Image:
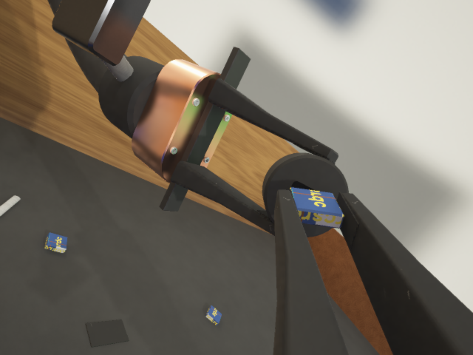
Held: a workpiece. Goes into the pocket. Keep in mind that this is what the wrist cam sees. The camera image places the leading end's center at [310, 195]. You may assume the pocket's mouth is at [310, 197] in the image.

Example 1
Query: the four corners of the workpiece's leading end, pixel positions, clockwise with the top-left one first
[291, 188], [330, 193], [328, 203], [289, 197]
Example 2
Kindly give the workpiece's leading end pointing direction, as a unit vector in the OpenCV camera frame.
[0.09, -0.37, 0.92]
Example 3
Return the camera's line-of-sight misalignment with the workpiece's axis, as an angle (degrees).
27
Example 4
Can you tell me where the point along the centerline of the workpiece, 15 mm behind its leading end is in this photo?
[315, 211]
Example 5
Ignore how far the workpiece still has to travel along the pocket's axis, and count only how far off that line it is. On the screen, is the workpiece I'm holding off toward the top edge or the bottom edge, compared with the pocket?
top
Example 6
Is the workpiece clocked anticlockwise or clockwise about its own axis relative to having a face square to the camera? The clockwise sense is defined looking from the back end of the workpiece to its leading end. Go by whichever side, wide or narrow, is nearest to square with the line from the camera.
clockwise
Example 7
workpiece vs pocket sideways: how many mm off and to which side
1.4 mm, left
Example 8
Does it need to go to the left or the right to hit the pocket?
right
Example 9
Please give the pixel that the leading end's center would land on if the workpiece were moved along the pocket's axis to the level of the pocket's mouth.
[307, 193]
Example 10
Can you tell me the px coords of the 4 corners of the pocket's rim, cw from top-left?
[294, 179], [335, 200], [326, 216], [285, 195]
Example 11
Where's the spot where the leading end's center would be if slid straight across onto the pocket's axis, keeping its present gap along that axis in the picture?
[312, 200]
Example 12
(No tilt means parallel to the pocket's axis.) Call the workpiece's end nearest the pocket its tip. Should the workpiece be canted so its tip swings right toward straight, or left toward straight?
Left
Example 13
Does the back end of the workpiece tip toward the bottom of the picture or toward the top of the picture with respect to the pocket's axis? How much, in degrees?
13° down
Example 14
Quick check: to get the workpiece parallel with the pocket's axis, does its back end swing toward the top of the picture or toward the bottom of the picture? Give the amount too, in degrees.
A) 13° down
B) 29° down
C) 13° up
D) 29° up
C
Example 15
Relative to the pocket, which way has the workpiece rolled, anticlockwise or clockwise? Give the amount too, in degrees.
19° anticlockwise
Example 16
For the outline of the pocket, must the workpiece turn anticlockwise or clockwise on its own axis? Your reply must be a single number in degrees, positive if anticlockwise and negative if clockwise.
-19
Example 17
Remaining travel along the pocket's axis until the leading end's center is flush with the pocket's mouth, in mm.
5.2 mm
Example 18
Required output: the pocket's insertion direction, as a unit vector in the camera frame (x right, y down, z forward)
[0.04, -0.16, 0.99]
